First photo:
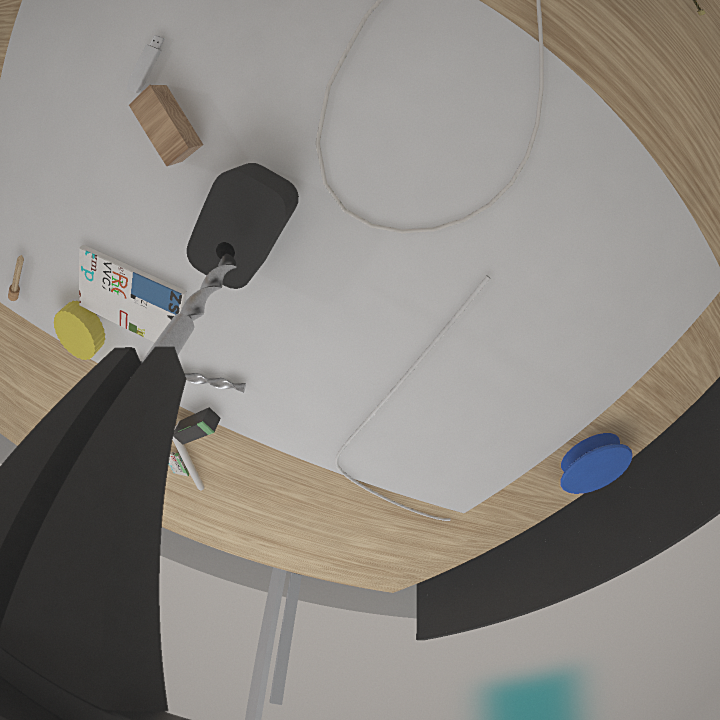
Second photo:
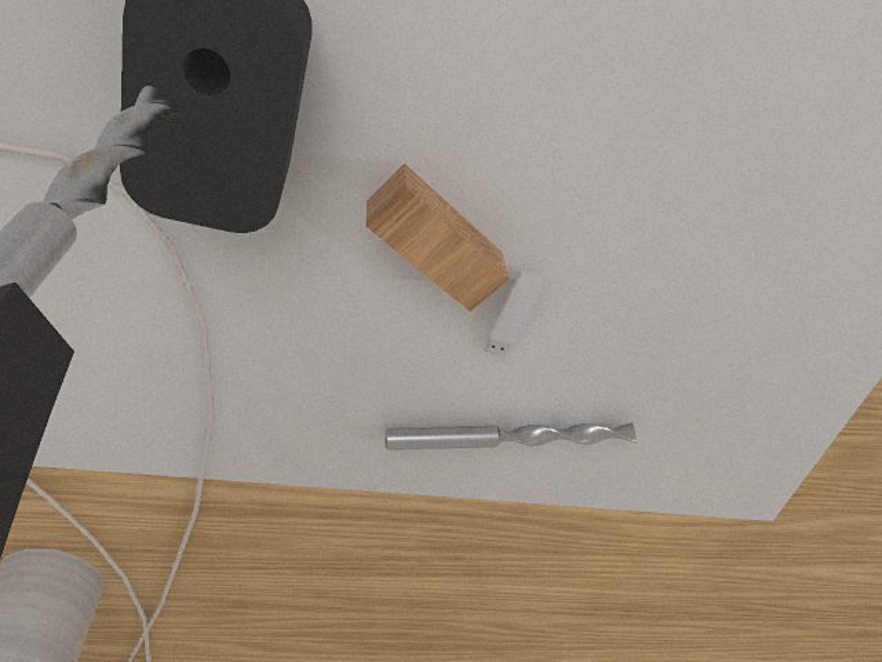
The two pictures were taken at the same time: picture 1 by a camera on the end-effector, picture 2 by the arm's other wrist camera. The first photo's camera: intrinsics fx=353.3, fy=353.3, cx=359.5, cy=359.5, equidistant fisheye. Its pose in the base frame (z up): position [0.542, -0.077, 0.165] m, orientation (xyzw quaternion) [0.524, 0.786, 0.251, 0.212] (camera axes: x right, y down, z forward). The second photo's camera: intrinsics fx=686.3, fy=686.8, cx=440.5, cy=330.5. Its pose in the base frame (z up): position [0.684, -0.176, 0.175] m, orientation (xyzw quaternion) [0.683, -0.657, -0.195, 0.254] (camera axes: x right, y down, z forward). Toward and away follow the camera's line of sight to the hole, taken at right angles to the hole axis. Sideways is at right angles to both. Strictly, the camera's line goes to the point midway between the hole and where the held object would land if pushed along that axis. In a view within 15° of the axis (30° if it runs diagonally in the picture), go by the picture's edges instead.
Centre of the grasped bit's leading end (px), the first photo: (230, 260)
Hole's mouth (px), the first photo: (225, 251)
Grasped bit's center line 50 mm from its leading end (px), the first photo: (192, 311)
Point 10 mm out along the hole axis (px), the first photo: (217, 258)
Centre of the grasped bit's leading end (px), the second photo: (161, 100)
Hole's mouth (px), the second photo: (206, 72)
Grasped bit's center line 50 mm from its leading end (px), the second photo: (71, 200)
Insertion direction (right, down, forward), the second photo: [-0.07, -0.60, 0.79]
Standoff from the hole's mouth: 1.3 cm
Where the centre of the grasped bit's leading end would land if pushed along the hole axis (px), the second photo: (174, 83)
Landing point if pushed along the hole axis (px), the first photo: (239, 251)
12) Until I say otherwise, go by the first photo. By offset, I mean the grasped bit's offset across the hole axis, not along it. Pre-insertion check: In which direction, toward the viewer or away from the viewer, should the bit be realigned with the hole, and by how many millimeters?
Away from the viewer, 7 mm
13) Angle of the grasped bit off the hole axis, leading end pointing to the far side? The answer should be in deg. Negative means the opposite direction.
3
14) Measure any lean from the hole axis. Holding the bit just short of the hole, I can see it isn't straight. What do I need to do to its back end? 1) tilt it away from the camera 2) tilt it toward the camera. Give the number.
1
